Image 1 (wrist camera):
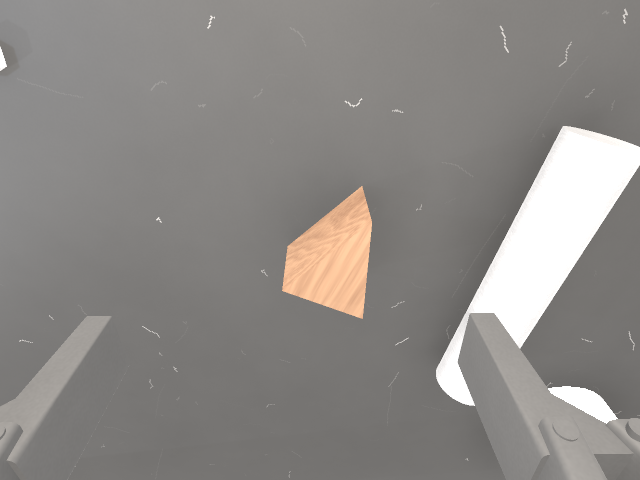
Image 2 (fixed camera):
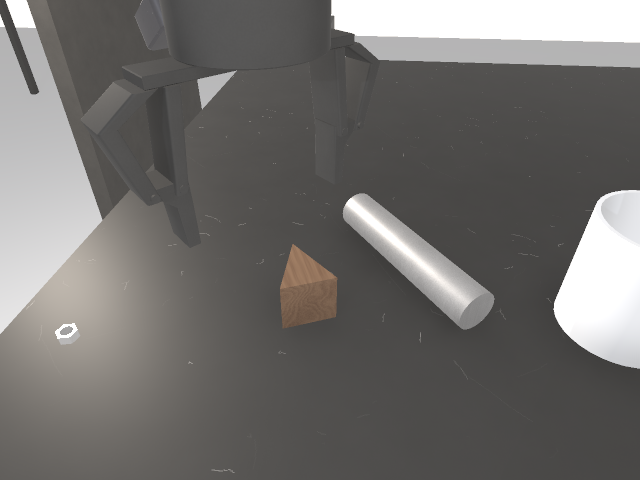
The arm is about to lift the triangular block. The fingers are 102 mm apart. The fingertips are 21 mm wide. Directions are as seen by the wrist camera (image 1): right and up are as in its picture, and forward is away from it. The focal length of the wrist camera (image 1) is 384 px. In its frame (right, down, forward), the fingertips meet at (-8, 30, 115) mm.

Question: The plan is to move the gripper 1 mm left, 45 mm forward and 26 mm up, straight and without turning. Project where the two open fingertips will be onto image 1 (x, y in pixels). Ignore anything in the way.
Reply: (176, 249) and (421, 248)

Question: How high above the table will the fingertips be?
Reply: 39 mm

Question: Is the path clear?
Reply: Yes
